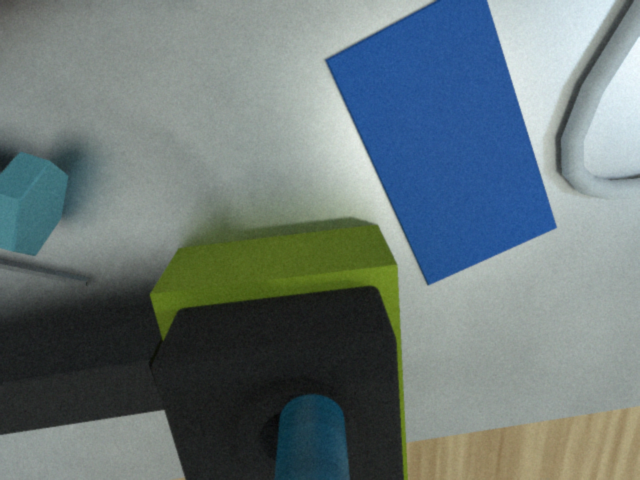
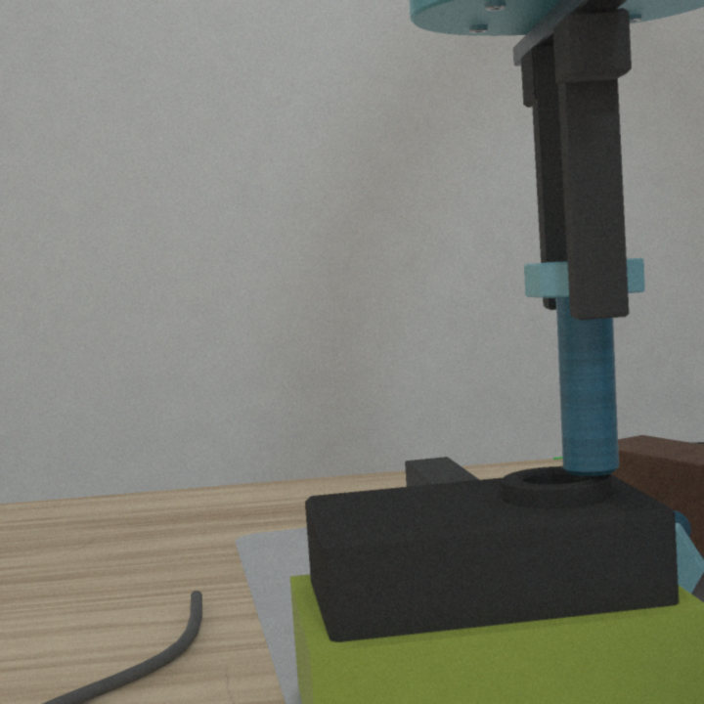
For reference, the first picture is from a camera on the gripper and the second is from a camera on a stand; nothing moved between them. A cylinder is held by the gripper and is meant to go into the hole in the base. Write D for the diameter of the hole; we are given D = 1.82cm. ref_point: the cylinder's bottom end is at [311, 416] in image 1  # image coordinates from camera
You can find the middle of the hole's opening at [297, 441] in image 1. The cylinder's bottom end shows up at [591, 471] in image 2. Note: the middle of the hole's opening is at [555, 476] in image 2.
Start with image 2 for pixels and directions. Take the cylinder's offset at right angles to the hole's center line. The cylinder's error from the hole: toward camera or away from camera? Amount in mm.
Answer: Toward camera, 1.9 mm.

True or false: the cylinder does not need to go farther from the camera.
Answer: False

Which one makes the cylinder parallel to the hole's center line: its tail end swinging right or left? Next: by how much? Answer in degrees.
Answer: Left, 0.7 degrees

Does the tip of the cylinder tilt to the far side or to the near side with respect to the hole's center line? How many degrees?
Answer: Near side, 1.8 degrees

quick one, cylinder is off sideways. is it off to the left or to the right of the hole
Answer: to the right

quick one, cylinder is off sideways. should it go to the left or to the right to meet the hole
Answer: to the left
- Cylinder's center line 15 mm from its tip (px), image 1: [312, 470]
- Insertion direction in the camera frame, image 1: [-0.05, -0.37, 0.93]
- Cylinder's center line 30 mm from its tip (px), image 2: [586, 358]
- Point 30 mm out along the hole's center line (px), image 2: [549, 364]
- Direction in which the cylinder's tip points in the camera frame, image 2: [0.05, 1.00, 0.07]
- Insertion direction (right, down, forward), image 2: [0.07, 0.99, 0.10]
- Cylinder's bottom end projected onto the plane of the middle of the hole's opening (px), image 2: [591, 476]
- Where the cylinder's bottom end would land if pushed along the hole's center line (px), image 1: [311, 412]

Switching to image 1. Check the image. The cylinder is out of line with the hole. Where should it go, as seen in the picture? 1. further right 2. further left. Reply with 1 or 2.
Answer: 2

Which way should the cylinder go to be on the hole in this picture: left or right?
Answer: left
